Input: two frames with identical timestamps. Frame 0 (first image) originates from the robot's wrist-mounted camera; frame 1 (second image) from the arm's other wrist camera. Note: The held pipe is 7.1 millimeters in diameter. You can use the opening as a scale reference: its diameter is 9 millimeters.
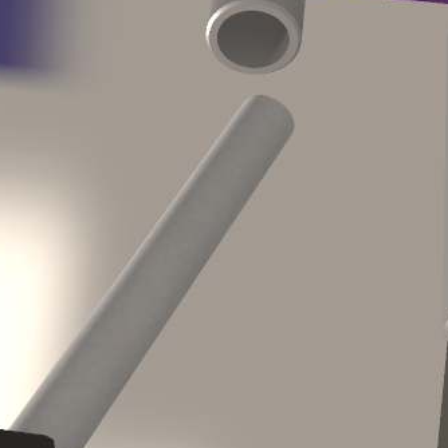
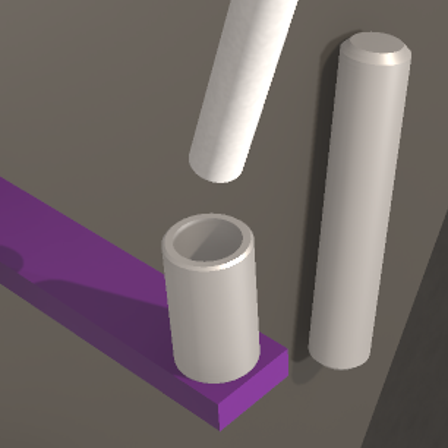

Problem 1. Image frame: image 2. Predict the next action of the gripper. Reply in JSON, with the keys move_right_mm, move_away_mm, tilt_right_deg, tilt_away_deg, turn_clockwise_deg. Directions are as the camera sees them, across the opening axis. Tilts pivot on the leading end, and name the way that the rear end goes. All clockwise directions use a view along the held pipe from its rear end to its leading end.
{"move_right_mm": -1.8, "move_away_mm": -5.7, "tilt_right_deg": -14, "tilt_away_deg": 15, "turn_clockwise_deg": 0}
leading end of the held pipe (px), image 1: (267, 118)
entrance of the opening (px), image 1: (253, 40)
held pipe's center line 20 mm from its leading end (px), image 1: (193, 226)
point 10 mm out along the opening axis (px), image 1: (245, 94)
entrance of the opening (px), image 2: (207, 239)
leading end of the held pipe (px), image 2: (216, 161)
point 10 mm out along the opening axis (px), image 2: (202, 175)
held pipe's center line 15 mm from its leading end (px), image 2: (240, 80)
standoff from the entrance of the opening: 8.1 mm
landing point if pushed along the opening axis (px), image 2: (219, 211)
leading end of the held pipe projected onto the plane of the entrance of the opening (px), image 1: (272, 74)
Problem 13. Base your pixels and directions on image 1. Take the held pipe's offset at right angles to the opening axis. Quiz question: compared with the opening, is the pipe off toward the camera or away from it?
Away from it
